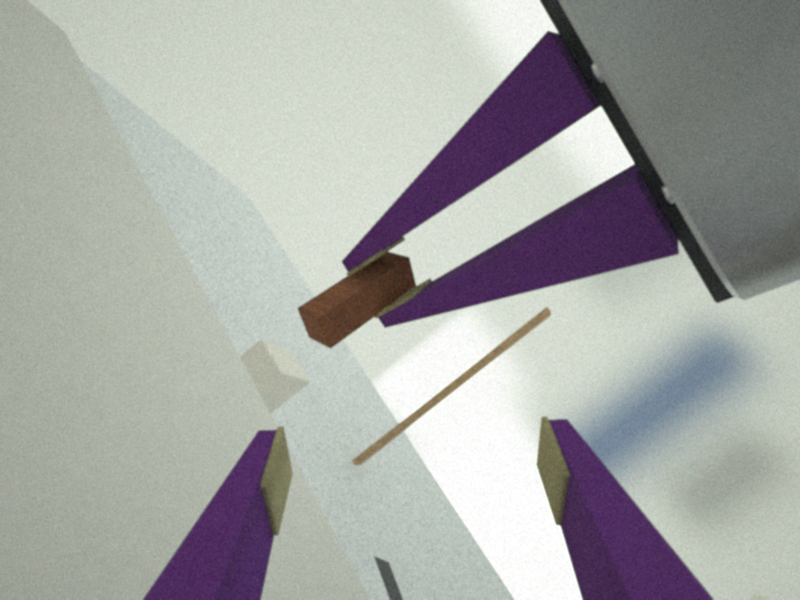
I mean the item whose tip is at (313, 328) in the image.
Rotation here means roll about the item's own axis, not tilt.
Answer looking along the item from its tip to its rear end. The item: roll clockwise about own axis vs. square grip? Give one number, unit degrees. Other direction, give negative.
31
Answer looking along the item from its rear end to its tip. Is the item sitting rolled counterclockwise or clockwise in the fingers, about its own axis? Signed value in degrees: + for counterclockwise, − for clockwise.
31
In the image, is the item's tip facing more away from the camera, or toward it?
Toward
